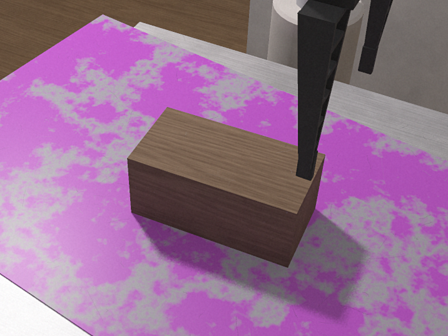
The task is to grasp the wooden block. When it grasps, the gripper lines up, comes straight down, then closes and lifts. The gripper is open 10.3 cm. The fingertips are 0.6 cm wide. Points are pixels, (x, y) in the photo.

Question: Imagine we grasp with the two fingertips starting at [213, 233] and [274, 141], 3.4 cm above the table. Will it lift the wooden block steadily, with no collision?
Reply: Yes
